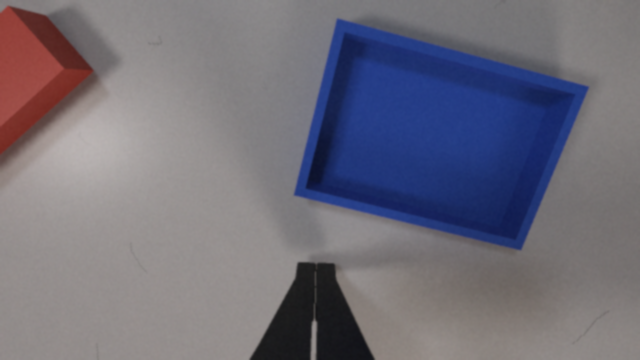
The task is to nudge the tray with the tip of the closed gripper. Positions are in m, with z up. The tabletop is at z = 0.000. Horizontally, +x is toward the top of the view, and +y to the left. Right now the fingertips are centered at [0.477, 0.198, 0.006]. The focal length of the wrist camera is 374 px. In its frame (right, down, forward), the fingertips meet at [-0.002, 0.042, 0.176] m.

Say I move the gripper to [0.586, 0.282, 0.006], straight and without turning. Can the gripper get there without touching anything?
Yes.
